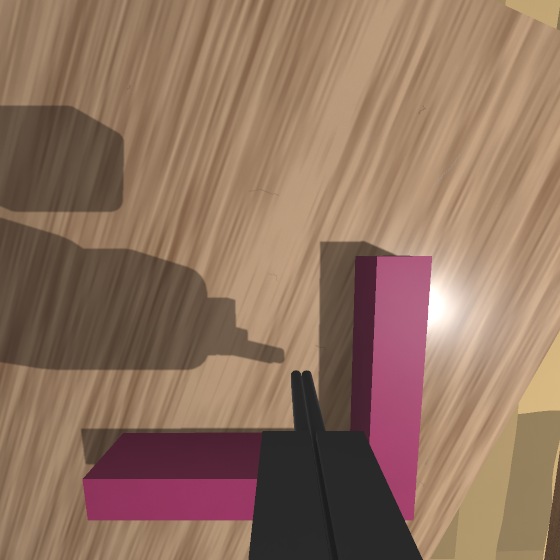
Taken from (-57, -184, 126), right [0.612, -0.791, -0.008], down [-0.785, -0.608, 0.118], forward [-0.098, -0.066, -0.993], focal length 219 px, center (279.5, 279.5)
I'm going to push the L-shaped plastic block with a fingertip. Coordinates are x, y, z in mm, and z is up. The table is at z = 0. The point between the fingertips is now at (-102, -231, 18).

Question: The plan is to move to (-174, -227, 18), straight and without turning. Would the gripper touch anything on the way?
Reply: Yes
